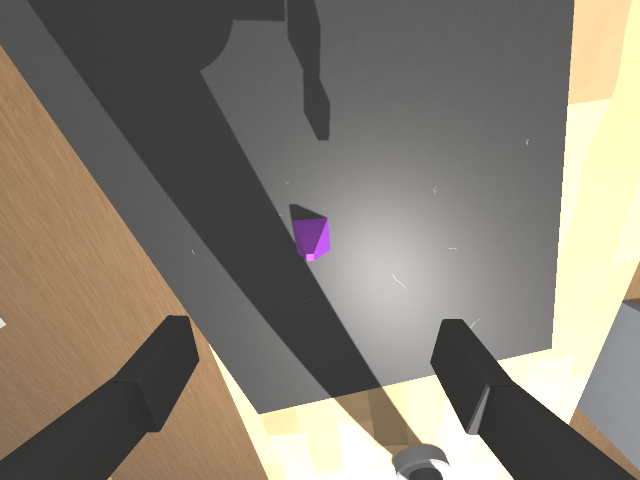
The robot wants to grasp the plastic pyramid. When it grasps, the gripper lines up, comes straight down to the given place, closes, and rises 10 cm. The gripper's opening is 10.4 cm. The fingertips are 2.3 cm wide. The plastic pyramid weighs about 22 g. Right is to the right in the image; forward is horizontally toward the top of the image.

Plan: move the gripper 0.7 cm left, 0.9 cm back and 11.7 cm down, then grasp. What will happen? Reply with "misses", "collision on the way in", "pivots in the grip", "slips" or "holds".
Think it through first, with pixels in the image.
Open fingertips: [253, 246] and [366, 248]
Their height above the table: 2.7 cm
Way in: clear.
The fingers overlap it by 2.2 cm from their tips.
Width at the pads: 2.0 cm
Once gripped, the pads press on it about 15° from head-on.
Weight: about 22 g
Center of mass: [311, 241], 0.0 cm horizontally from the middle of where it's gripped
The pads can hold that.
Answer: holds
